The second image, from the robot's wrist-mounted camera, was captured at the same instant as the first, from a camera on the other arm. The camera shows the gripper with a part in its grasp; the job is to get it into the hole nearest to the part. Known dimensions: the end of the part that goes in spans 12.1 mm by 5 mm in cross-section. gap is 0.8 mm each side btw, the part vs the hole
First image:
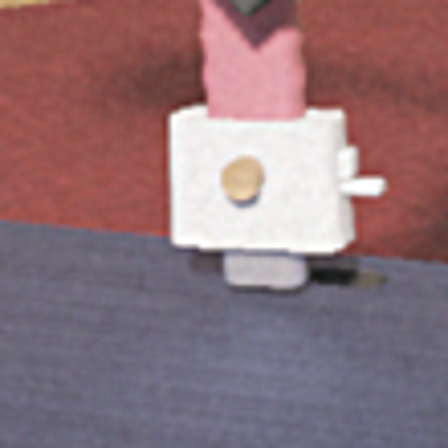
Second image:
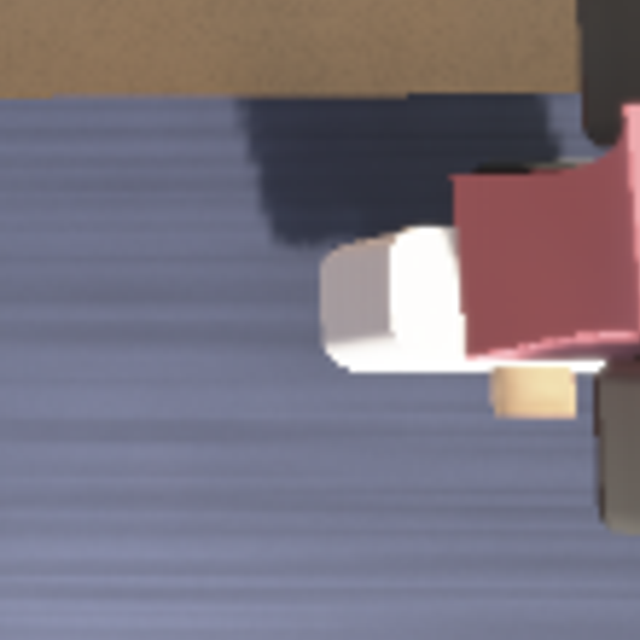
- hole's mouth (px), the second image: x=543, y=201
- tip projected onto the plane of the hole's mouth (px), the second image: x=447, y=310
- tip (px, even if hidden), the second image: x=456, y=310
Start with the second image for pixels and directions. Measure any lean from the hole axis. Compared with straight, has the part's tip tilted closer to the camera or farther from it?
Farther from the camera.
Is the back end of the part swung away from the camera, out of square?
No
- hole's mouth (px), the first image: x=341, y=277
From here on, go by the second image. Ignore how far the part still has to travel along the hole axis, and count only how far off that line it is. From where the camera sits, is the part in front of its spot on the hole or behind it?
in front
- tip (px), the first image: x=266, y=280
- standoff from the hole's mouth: 2.1 mm
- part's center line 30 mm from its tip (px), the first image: x=254, y=74
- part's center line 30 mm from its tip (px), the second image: x=593, y=288
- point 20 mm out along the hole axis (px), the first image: x=339, y=148
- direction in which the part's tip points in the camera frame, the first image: [0.02, 0.95, 0.30]
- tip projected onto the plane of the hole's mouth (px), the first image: x=266, y=294
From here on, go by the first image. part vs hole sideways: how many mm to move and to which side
11.0 mm, right
